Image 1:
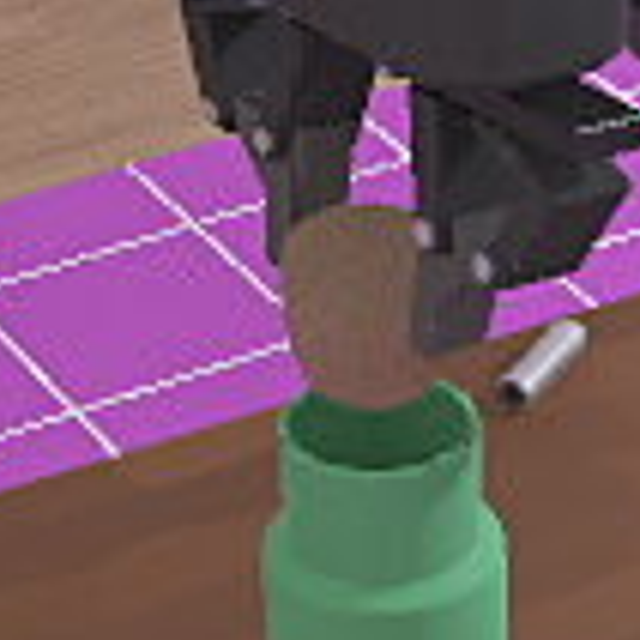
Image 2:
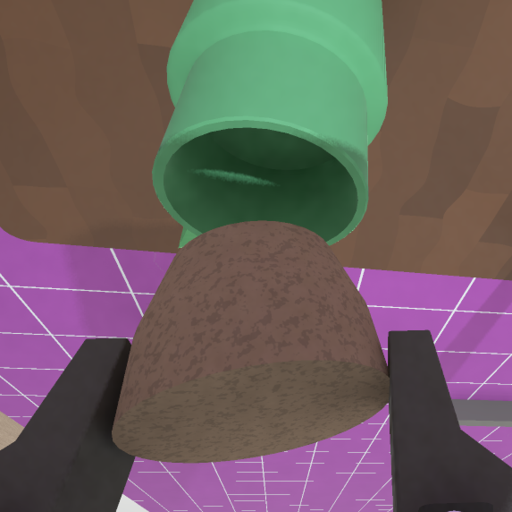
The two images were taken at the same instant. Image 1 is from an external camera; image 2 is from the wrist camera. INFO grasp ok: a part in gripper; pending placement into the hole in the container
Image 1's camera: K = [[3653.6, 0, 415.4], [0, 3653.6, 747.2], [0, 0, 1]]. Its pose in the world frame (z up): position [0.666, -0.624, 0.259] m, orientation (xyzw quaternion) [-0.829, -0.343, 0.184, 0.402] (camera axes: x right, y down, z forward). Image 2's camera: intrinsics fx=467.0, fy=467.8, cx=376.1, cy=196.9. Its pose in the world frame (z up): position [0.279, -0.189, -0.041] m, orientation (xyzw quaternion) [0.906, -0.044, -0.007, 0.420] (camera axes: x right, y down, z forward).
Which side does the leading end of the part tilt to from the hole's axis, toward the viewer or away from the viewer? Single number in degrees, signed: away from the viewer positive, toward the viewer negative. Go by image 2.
3

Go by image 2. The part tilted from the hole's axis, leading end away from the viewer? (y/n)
Yes

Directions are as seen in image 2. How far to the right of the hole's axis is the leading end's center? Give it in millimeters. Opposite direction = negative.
0.6

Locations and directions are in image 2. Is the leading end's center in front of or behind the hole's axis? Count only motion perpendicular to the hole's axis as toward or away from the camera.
Behind

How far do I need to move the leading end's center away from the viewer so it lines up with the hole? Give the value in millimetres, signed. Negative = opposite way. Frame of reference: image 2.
-1.9

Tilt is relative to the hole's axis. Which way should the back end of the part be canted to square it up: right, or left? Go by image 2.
It should be canted left.

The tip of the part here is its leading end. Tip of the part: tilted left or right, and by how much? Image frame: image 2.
Left by 10°
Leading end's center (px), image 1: (366, 363)
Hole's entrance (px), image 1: (378, 421)
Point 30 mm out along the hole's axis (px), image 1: (372, 275)
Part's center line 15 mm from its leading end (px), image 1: (374, 297)
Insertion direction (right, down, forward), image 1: [0.03, 0.79, 0.61]
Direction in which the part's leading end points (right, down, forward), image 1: [-0.10, 0.69, 0.71]
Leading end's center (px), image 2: (255, 270)
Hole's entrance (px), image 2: (263, 199)
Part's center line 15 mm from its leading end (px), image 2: (260, 362)
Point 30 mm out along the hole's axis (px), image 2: (233, 375)
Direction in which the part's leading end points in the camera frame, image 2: [-0.21, -0.74, 0.64]
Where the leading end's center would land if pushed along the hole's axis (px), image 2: (266, 206)
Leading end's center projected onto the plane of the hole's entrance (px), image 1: (369, 425)

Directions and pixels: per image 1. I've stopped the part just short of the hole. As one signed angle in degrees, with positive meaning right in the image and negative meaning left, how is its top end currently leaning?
7°

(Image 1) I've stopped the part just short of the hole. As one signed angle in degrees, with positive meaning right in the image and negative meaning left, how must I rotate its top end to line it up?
-7°
